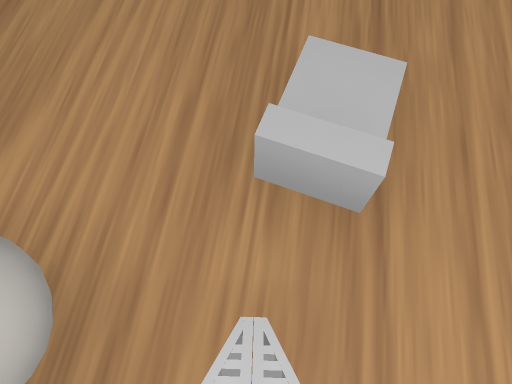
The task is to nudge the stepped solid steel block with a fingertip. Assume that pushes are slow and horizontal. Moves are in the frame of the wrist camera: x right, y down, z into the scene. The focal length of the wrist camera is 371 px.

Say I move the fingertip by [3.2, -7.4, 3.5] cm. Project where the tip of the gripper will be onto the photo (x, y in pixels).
[329, 128]

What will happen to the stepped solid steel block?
It slides along with almost no turn.

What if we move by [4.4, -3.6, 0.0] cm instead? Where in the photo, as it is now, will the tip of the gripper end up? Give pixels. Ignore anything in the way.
[387, 224]
